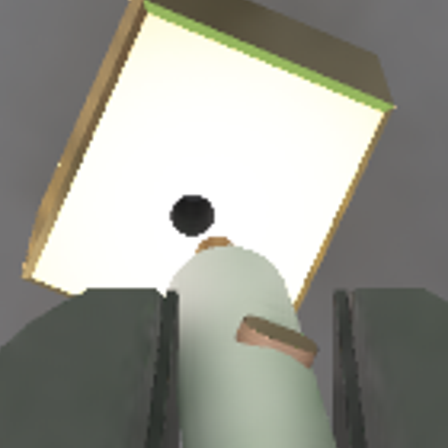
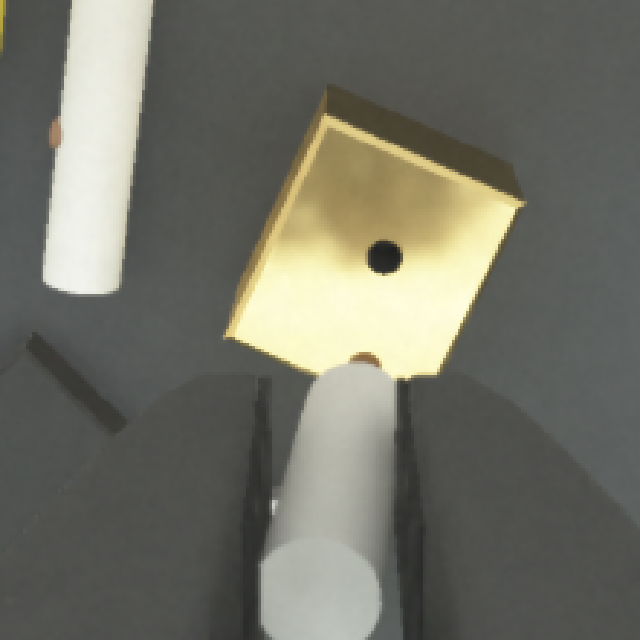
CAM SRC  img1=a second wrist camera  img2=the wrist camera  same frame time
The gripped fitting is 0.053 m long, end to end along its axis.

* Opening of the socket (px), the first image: (192, 215)
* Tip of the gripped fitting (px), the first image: (216, 256)
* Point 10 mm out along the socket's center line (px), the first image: (191, 247)
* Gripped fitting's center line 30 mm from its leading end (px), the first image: (245, 389)
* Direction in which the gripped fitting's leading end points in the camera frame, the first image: [-0.09, -0.24, 0.97]
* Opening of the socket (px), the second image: (384, 258)
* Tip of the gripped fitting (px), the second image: (364, 368)
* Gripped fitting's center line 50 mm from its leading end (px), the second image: (320, 580)
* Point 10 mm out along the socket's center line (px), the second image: (384, 281)
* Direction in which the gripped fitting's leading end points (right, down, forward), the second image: [0.09, -0.25, 0.96]
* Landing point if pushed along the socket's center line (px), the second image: (366, 295)
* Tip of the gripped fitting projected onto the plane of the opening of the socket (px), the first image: (214, 168)

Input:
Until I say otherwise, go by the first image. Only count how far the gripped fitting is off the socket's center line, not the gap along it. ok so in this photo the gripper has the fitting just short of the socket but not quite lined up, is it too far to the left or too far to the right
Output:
too far to the right

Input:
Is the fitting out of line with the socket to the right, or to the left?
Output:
right

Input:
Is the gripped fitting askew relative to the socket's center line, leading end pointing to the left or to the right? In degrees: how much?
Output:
Left, 4°

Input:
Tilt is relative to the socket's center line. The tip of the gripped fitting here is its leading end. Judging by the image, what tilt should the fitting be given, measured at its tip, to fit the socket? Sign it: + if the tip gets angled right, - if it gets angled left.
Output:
4°

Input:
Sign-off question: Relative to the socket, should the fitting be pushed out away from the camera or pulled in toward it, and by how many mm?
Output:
Out away from the camera, 5.0 mm

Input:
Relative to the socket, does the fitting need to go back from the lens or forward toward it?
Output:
Back from the lens, 5.0 mm.
